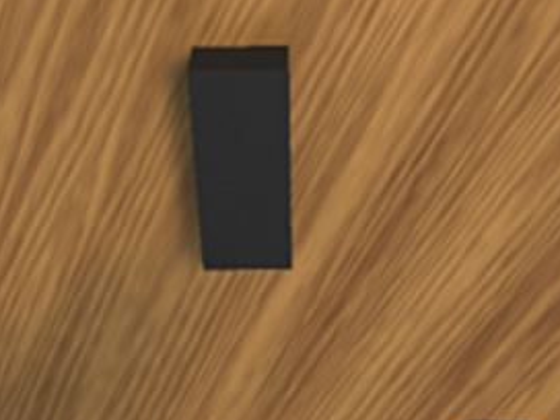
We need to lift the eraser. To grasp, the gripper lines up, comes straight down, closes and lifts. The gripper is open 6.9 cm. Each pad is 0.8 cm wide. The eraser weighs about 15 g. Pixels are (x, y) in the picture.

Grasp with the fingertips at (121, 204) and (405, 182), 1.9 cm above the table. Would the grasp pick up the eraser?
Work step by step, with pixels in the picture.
Way in: clear.
Between the pads: nothing. They close 0.7 cm short of it.
Answer: No
